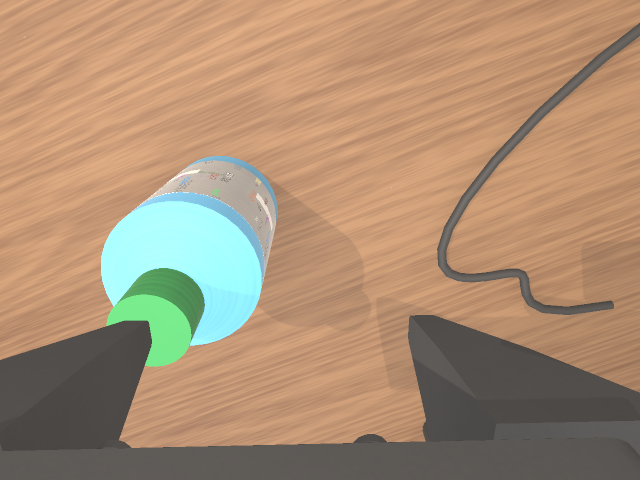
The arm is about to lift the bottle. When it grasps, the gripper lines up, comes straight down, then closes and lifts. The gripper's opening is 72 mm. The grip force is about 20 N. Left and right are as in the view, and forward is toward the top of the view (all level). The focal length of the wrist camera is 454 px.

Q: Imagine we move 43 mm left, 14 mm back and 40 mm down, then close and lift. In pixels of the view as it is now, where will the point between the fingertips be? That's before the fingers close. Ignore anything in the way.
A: (171, 305)

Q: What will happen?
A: It's held firmly, and lifts cleanly.
